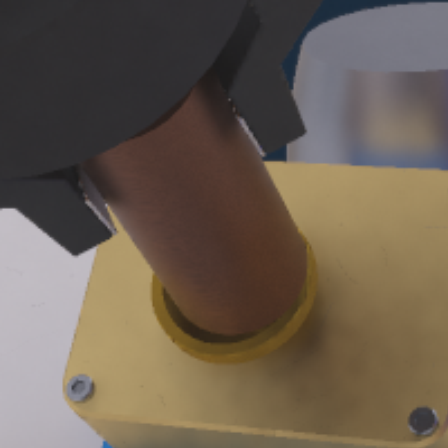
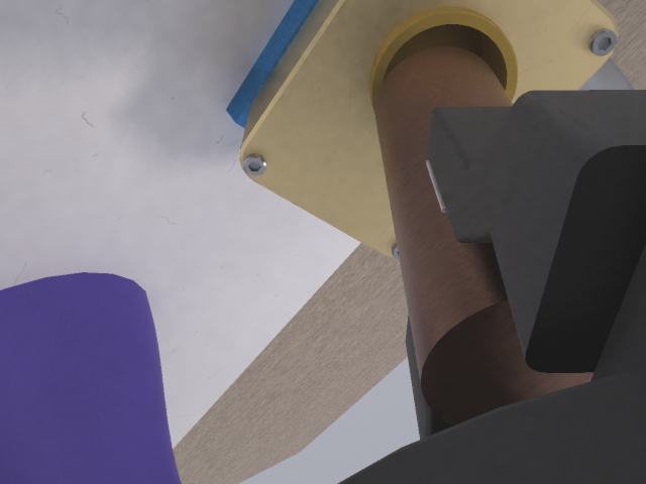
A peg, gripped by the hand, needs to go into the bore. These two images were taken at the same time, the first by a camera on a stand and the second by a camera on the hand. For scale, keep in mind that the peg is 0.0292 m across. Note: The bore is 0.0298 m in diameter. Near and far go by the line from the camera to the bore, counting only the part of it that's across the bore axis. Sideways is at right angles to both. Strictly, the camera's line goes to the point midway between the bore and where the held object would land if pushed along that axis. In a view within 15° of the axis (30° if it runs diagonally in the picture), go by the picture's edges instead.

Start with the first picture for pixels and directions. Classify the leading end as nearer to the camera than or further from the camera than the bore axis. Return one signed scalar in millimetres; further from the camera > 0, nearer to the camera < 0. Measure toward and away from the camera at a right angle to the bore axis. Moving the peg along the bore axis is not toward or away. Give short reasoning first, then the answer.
The first picture: leading end at (238, 269), bore at (230, 277)
The second picture: leading end at (436, 108), bore at (444, 88)
Let g be the gap along the axis, d the offset away from the first picture's camera, and s the offset to the right in the first picture
s ≈ 2.4 mm
In the first picture it looks 0.4 mm out along the axis: 0.51 g + 0.86 d - 0.01 s = 0.4
In the second picture it looks -3.4 mm across the axis (right is positive): 0.94 d - 0.35 s = -3.4
Solving: g = 5.4 mm, d = -2.7 mm
Final answer: -2.7
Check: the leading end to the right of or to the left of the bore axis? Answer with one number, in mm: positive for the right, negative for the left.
2.4
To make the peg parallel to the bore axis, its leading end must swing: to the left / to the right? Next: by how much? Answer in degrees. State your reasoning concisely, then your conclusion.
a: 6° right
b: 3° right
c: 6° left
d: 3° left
Leading end at (238, 269)
50 mm back along its center line: (166, 149)
If it were straight, that would be at (156, 154)
The difference has a component of 11.9 px to the right
At about 5.5 px/mm, that's 11.9 / 5.5 = 2.2 mm
Its rear end leans asin(2.2 / 50) = 3° that way, so its leading end points to the left
Final answer: b
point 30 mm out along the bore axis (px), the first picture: (183, 214)
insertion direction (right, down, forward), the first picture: [0.27, 0.44, 0.86]
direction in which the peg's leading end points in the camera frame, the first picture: [0.23, 0.46, 0.86]
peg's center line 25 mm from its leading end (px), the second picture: (457, 162)
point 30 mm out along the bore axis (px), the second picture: (470, 144)
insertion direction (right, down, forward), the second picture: [-0.01, -0.59, 0.81]
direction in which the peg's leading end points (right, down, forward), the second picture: [-0.01, -0.62, 0.78]
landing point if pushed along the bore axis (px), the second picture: (433, 99)
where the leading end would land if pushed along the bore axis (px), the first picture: (246, 280)
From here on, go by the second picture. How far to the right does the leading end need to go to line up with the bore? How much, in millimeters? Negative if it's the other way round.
3.3
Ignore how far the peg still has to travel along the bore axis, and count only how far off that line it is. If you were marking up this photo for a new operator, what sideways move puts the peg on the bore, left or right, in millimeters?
Right, 3.3 mm
